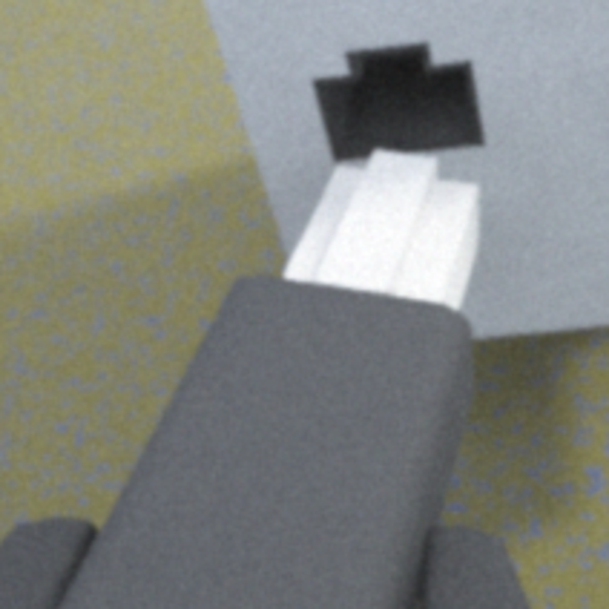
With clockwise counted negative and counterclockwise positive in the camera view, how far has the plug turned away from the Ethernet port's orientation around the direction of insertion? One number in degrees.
-8°
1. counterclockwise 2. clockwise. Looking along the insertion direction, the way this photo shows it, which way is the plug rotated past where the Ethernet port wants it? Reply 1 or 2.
2
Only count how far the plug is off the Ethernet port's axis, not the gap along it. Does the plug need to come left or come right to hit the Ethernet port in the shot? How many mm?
Left, 1.5 mm
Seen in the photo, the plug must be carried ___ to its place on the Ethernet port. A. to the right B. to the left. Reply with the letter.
B
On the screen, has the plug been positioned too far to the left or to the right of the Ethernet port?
It has been positioned too far to the right.
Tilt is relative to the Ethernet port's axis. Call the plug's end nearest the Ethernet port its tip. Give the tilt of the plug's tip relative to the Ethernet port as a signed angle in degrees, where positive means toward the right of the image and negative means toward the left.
+11°
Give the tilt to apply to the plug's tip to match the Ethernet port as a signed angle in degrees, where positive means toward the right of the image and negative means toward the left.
-11°
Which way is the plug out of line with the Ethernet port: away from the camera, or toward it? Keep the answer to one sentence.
It is out of line away from the camera.
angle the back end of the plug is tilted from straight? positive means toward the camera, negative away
-6°
